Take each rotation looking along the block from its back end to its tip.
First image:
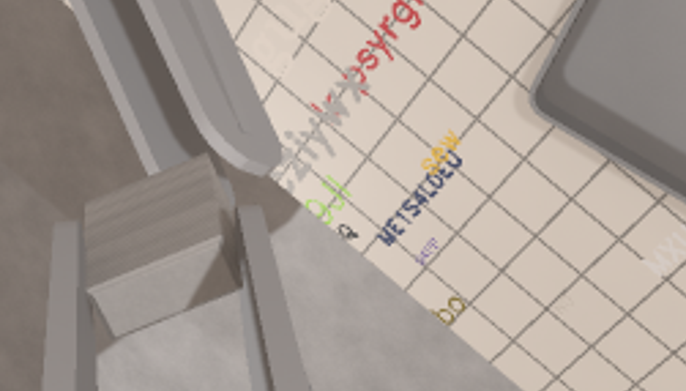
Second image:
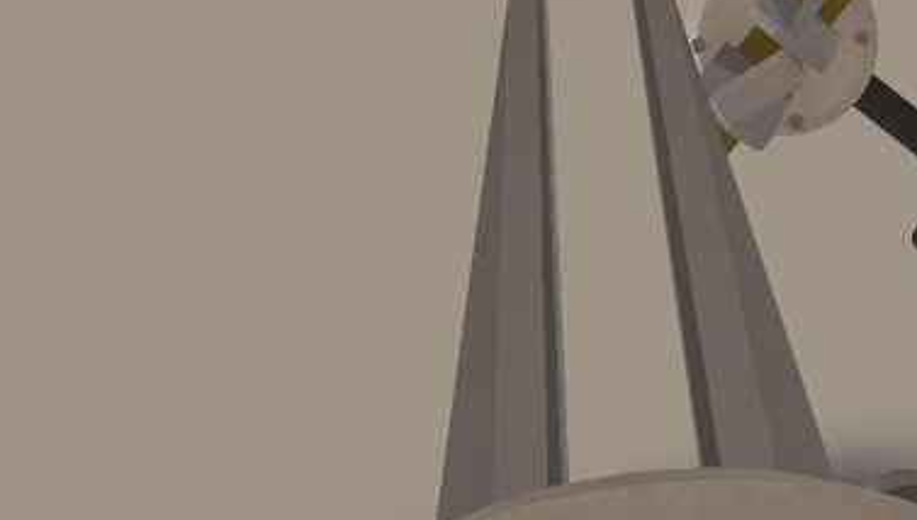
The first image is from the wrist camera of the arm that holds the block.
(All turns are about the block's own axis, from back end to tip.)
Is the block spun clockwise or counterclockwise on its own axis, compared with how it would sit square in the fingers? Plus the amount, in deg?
counterclockwise, 19 degrees
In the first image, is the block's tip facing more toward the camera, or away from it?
away
